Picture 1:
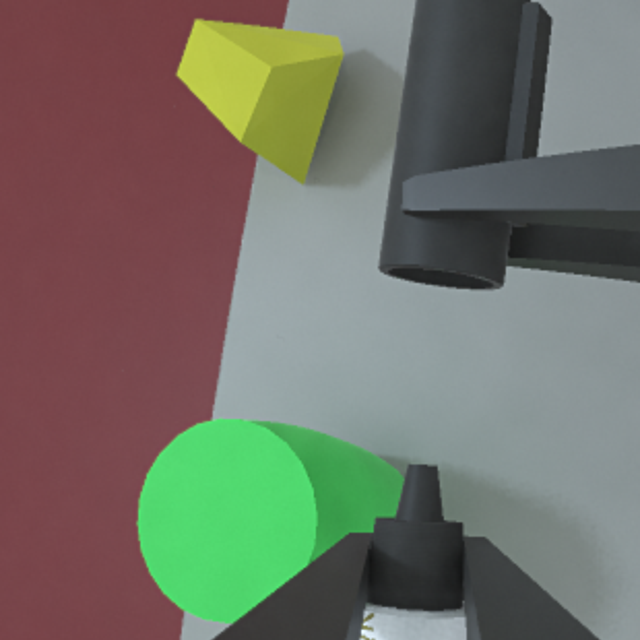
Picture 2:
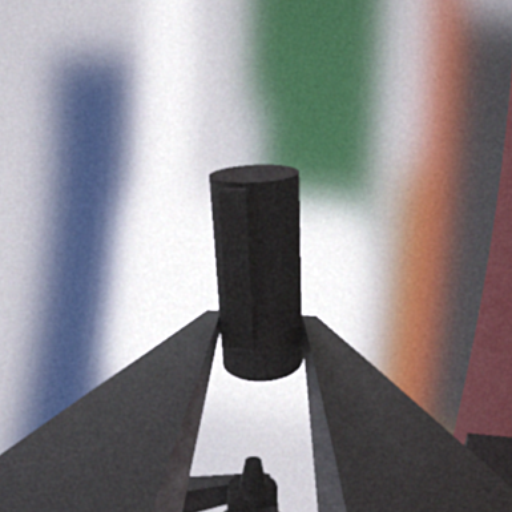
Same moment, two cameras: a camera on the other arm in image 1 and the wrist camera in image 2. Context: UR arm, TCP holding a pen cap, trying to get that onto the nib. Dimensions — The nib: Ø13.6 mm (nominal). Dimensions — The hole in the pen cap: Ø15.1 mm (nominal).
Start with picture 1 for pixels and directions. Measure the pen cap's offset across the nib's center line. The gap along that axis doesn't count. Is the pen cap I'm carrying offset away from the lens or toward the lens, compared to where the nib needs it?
It's offset away from the lens.
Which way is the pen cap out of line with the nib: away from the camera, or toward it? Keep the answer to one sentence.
It is out of line away from the camera.
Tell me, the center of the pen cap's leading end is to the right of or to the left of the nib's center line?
right
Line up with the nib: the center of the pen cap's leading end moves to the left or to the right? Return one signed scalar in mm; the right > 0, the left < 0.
-1.0
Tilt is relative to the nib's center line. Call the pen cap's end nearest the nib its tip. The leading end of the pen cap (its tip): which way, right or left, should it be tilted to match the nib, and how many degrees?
Right, 4°
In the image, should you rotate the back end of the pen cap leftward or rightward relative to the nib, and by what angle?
Leftward, 4°
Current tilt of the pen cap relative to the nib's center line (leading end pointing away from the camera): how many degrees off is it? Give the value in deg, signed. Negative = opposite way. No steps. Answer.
+4
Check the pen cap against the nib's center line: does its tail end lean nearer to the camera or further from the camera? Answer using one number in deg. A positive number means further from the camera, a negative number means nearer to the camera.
-4
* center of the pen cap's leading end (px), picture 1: [440, 278]
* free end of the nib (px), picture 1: [422, 464]
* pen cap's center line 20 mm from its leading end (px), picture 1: [458, 143]
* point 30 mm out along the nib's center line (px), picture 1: [435, 250]
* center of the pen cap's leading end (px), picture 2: [262, 362]
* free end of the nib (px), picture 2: [253, 460]
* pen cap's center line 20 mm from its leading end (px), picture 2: [258, 277]
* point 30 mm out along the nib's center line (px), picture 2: [255, 345]
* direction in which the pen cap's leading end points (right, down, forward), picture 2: [0.05, 0.92, 0.38]
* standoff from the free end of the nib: 26.3 mm
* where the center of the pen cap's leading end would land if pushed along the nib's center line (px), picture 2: [260, 462]
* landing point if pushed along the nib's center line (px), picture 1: [429, 465]
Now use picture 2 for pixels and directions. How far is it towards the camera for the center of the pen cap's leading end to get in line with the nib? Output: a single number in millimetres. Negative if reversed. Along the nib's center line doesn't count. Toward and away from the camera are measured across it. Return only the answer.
-0.8
